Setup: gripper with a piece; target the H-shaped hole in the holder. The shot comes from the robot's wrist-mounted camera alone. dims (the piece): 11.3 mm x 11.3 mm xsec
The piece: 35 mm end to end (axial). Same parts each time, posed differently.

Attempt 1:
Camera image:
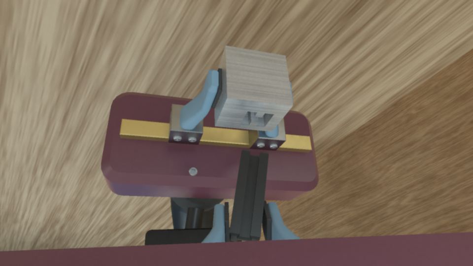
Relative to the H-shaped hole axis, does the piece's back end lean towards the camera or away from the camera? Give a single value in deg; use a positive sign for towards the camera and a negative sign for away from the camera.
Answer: 5
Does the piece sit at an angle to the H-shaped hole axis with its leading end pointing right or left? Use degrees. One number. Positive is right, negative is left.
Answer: 10
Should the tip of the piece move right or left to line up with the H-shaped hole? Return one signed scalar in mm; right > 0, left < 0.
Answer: 2.1
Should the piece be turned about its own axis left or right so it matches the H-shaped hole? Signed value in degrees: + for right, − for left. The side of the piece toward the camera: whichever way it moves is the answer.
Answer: 15
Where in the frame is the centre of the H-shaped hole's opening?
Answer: [256, 119]
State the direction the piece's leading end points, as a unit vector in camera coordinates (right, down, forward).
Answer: [0.14, -0.84, 0.52]

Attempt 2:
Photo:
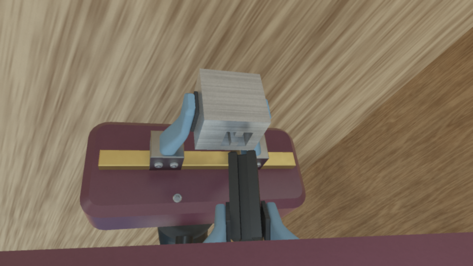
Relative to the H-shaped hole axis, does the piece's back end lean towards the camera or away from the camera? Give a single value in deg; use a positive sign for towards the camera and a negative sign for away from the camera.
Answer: -4
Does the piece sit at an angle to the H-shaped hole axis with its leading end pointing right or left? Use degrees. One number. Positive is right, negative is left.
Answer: 6
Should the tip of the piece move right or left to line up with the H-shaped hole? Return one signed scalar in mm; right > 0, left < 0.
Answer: -1.7
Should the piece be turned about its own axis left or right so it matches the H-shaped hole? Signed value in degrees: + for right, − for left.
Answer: 23
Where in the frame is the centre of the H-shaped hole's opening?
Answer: [236, 139]
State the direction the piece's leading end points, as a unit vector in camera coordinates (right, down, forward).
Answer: [-0.04, -0.89, 0.46]

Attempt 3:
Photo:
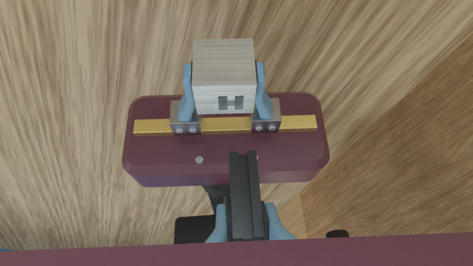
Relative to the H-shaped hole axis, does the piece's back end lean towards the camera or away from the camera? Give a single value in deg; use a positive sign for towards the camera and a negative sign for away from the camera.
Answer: 0
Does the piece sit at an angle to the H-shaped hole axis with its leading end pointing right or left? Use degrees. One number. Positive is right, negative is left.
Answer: -1
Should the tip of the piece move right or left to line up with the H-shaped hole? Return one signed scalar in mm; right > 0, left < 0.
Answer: -3.8
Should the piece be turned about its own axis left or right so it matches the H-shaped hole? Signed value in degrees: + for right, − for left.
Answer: 0
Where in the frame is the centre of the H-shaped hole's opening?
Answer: [231, 103]
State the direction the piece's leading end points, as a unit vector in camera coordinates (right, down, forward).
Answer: [-0.06, -0.89, 0.46]

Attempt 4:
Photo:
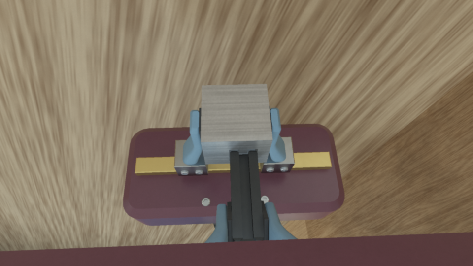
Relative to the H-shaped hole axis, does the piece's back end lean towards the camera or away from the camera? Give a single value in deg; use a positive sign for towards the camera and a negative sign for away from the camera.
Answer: 0
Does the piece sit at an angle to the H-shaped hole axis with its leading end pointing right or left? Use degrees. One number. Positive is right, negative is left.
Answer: 0
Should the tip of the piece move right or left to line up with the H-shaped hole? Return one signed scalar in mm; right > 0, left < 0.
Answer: 0.0
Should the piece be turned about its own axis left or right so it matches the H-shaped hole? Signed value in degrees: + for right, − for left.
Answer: 0
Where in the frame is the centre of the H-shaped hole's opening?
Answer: [243, 155]
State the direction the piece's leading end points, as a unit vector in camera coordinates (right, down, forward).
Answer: [-0.04, -0.89, 0.46]

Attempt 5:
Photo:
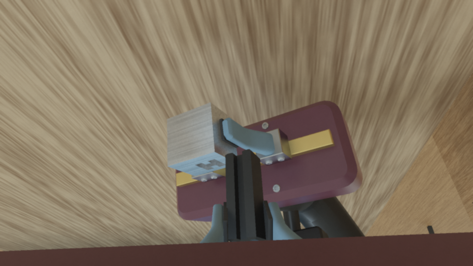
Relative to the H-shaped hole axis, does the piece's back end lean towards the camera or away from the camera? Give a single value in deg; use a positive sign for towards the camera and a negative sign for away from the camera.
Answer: 2
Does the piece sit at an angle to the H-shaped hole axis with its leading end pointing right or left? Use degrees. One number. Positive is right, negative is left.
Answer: 4
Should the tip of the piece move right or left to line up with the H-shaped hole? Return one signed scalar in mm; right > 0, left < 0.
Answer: -15.3
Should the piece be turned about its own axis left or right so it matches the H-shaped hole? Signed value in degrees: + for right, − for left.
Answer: -4
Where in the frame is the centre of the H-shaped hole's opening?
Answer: [210, 164]
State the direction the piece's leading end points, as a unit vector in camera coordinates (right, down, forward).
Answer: [-0.04, -0.89, 0.46]

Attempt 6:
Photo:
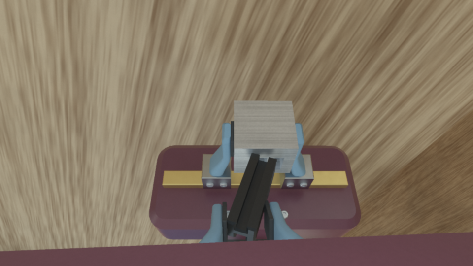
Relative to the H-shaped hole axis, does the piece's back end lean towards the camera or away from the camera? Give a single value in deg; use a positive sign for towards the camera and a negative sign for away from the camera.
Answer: 13
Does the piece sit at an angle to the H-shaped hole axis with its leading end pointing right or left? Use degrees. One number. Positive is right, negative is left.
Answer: 17
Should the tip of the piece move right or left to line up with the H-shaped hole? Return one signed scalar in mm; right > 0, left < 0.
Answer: 2.7
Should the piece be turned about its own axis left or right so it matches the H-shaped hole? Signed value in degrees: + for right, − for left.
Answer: 1
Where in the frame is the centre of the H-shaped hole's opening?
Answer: [269, 163]
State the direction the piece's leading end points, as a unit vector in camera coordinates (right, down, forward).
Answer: [0.30, -0.67, 0.67]

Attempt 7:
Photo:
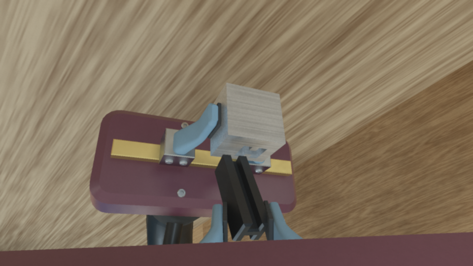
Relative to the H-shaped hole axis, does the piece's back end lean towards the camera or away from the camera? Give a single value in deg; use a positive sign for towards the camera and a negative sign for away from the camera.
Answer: 18
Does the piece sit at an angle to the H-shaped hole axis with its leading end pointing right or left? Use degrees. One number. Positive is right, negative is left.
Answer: -13
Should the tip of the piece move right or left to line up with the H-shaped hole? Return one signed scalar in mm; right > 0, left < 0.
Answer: 9.7
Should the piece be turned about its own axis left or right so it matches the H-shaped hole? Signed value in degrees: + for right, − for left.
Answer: -2
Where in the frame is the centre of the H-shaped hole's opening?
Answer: [250, 152]
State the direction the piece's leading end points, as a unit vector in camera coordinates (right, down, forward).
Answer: [-0.25, -0.67, 0.70]
